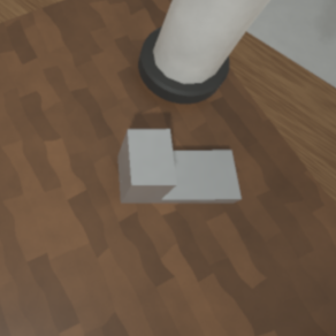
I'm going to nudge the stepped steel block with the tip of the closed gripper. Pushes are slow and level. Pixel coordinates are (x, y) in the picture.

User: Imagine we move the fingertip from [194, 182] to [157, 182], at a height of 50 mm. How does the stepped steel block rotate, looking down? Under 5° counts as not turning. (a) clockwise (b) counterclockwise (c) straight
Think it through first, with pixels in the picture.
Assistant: In the picture, it goes mostly left.
The center of mass is at [161, 171]. Projected to the push's height, it's at [168, 161].
The push's line passes below the center of mass.
Pushing left, below the center of mass, turns it clockwise.
Answer: a
